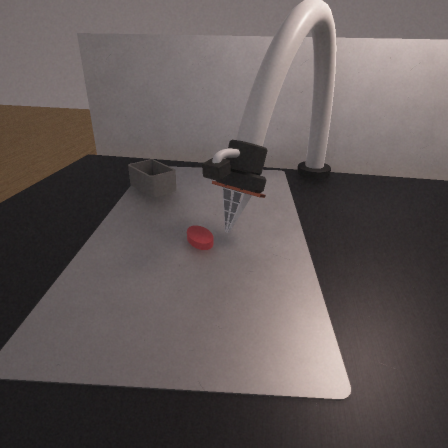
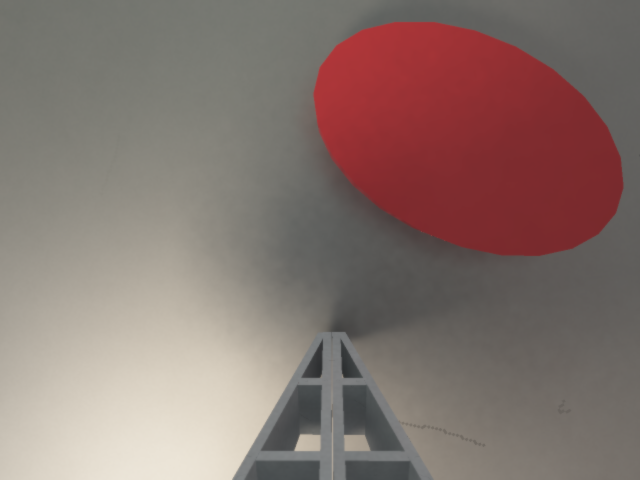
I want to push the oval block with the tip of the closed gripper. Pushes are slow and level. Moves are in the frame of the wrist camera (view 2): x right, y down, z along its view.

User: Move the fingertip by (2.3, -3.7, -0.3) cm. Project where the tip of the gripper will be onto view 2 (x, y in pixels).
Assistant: (436, 185)

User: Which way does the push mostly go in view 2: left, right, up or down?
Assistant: up

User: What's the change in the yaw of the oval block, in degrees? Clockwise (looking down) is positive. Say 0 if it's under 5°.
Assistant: 0

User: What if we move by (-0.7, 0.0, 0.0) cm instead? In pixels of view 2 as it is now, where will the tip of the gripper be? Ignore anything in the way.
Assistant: (301, 346)

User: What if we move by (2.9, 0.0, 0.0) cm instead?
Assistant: (457, 346)

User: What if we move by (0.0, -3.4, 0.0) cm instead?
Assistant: (331, 196)
